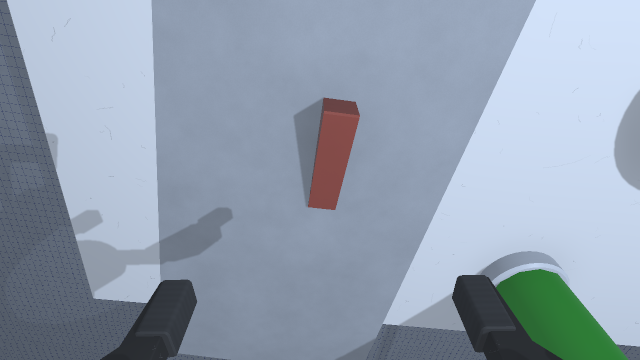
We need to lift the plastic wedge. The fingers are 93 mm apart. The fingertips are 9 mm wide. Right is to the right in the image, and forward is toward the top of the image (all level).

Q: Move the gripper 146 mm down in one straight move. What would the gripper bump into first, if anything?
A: Nothing

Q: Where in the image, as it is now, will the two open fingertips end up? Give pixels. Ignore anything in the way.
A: (258, 134) and (384, 132)
